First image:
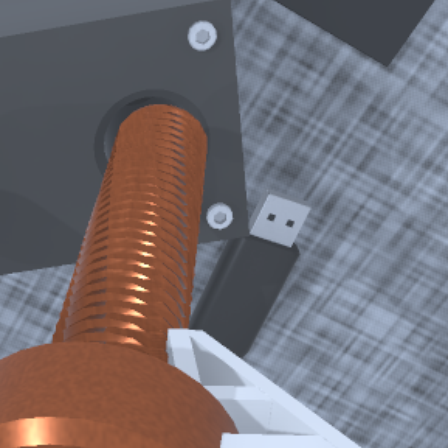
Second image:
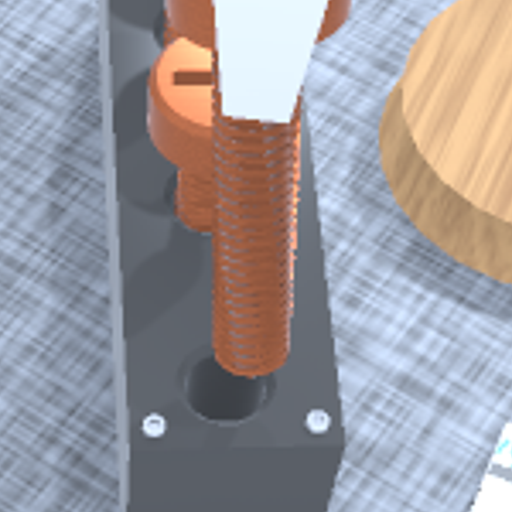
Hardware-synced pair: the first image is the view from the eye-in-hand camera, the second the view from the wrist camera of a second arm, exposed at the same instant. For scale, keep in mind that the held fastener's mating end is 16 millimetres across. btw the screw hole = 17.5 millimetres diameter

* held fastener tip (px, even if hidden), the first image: (161, 145)
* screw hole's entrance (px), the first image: (152, 146)
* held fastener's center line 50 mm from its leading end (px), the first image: (125, 317)
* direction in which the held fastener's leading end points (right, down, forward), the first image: [0.18, -0.54, 0.82]
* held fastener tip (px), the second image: (251, 352)
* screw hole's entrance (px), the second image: (225, 382)
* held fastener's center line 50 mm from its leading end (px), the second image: (255, 137)
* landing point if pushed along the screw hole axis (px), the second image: (246, 385)
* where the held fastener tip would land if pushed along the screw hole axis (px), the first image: (154, 123)
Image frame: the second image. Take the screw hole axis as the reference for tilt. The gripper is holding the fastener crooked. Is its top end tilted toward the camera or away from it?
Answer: away
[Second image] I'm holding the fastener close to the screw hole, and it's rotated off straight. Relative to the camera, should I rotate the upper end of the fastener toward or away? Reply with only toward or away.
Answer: toward
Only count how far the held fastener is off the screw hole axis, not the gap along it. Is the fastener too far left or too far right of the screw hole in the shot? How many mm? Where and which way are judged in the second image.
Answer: Right, 4 mm
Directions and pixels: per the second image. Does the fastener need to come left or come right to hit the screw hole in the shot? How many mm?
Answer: Left, 4 mm
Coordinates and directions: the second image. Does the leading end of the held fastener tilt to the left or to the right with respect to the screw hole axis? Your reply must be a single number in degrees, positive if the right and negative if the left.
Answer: 6.0
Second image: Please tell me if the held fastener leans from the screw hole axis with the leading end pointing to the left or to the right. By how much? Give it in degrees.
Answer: right, 6.0°
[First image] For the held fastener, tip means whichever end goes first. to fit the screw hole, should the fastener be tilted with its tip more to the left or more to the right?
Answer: left
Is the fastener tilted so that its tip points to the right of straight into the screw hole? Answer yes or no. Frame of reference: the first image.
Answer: yes
